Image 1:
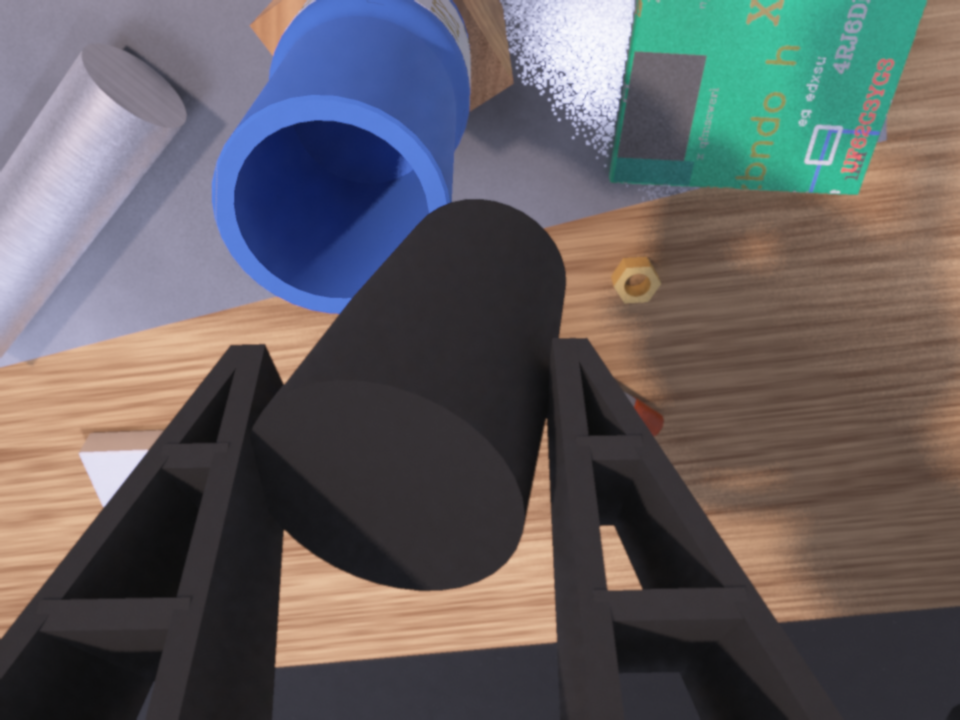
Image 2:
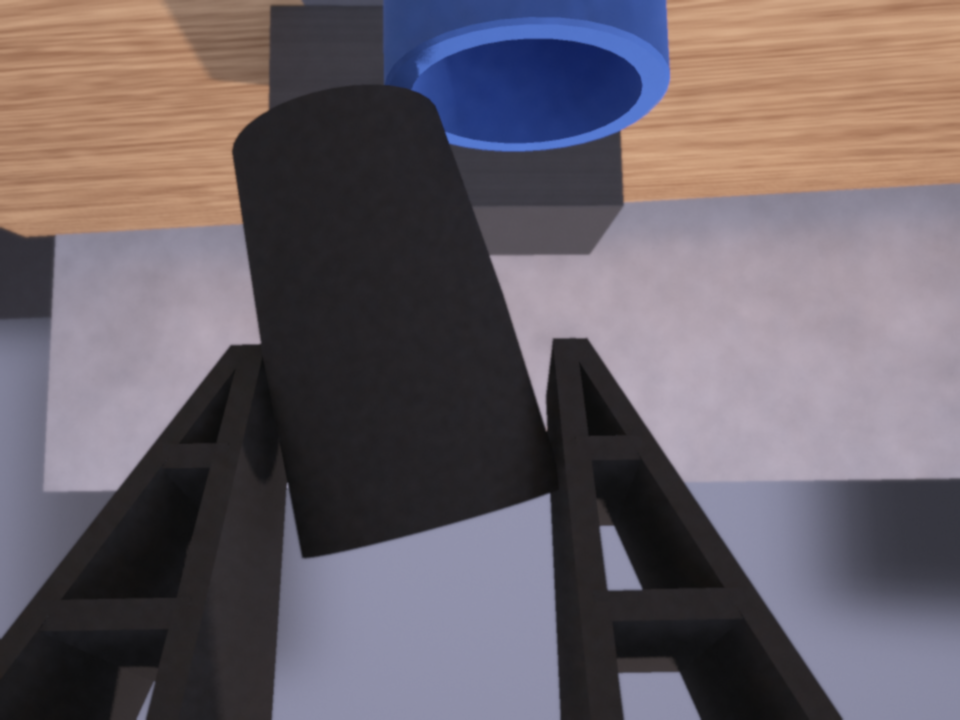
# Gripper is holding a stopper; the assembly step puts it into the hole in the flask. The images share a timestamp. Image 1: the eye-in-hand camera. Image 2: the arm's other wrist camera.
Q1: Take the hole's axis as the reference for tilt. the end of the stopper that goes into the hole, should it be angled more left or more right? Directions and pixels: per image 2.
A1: right
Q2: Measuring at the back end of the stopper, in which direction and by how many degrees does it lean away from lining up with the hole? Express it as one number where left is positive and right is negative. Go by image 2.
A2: -14°
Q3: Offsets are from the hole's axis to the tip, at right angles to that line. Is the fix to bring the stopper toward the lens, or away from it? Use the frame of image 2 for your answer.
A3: Away from the lens, 4.1 mm.
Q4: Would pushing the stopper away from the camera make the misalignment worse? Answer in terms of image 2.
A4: No
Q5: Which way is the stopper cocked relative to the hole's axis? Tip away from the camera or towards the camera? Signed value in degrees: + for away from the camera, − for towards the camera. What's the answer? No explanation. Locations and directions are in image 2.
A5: 1
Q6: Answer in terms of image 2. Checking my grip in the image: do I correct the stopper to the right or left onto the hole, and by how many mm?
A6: Right, 18.2 mm
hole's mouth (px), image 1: (332, 215)
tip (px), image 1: (483, 275)
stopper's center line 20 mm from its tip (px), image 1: (436, 378)
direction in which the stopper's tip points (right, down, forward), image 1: [0.23, -0.58, 0.78]
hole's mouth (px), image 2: (525, 98)
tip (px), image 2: (338, 139)
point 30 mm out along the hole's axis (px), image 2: (533, 396)
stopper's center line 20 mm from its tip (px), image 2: (390, 344)
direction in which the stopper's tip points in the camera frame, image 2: [-0.26, -0.96, 0.13]
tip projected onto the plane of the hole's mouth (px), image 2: (338, 77)
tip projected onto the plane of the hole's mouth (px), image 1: (483, 251)
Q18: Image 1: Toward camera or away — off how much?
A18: 1.6 mm away from the camera.
